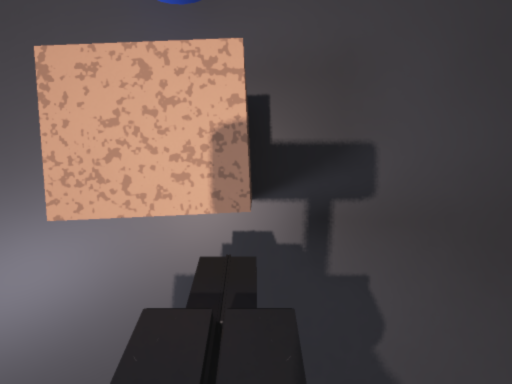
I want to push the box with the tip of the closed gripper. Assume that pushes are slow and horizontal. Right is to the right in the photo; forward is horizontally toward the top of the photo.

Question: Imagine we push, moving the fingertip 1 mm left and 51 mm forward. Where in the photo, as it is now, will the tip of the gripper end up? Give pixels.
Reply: (226, 148)

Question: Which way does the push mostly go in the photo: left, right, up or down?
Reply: up

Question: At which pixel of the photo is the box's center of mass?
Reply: (174, 145)

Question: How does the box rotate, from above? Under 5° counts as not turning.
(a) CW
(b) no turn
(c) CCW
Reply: c

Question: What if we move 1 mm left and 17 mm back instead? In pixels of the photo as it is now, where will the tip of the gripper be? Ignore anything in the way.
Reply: (227, 310)

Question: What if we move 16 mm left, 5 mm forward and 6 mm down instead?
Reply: (194, 254)

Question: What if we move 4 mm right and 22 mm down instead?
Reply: (242, 253)
